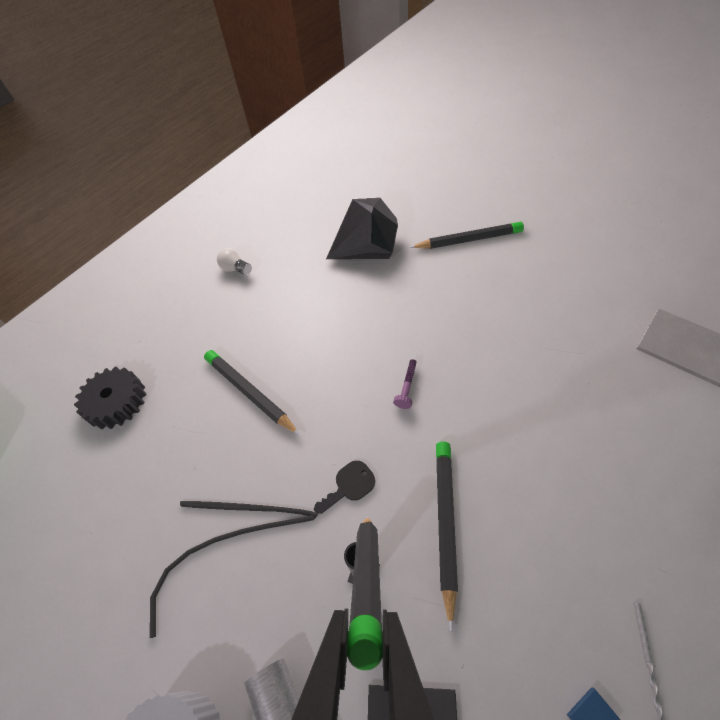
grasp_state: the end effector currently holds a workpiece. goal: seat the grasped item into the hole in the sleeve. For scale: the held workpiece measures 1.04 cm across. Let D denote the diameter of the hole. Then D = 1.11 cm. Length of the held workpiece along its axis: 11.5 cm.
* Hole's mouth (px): (356, 555)
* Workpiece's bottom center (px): (367, 517)
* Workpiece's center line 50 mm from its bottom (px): (366, 556)
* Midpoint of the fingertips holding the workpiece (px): (365, 629)
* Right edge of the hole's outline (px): (367, 555)
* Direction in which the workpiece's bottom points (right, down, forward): [0.02, 0.02, 1.00]
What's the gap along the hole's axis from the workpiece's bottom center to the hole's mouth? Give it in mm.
Can't tell exactly from nearly end-on: roughly 0 to 11 mm. A side view would help.
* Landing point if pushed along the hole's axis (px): (367, 517)
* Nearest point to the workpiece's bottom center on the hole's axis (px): (356, 555)
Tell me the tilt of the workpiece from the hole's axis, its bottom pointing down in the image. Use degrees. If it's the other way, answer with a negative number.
-33
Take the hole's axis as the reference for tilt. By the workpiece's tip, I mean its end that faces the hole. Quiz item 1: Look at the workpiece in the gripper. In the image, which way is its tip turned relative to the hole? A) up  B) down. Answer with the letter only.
A
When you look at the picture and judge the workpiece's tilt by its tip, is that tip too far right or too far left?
The tip is too far left.
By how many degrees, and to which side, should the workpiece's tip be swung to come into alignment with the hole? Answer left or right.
2 degrees, right
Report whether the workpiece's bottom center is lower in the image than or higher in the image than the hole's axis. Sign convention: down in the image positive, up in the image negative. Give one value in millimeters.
-19.0
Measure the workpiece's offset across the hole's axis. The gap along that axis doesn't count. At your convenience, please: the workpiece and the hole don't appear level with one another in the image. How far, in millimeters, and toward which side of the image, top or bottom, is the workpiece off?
Toward the top, 19.0 mm
